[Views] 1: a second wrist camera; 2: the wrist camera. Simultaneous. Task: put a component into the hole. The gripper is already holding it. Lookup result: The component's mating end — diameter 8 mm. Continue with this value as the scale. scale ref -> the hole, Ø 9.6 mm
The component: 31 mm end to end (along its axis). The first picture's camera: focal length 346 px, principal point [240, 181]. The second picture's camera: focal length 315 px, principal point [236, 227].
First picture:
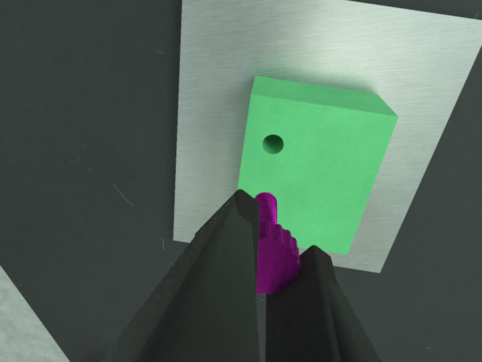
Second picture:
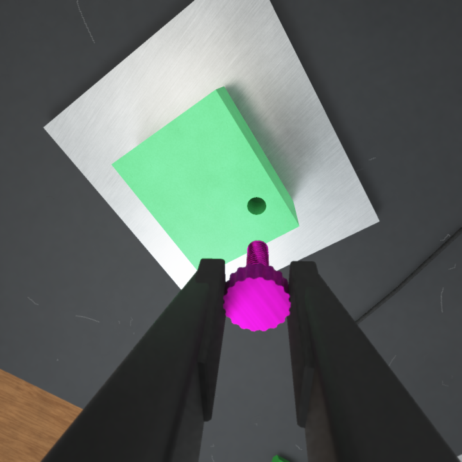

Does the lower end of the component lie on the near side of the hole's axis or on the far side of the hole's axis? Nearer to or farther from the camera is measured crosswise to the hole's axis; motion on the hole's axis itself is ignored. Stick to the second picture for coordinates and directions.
near side
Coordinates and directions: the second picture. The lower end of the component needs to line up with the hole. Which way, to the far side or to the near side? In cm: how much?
far side, 0.20 cm
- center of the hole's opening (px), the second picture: [256, 206]
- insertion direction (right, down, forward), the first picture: [0.09, -0.49, 0.87]
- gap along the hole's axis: 4.60 cm
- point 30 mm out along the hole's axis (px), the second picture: [255, 233]
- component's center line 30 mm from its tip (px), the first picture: [262, 264]
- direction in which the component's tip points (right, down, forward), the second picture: [0.07, -0.45, 0.89]
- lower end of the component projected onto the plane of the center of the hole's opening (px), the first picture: [268, 146]
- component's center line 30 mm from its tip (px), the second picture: [256, 302]
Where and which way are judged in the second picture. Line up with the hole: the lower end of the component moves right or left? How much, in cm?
left, 0.11 cm
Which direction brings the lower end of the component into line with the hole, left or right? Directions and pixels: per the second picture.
left
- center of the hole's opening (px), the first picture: [272, 144]
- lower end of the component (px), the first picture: [265, 201]
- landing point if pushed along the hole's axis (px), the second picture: [258, 202]
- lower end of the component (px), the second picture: [257, 249]
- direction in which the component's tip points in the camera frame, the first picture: [0.09, -0.49, 0.87]
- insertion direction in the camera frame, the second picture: [0.07, -0.44, 0.89]
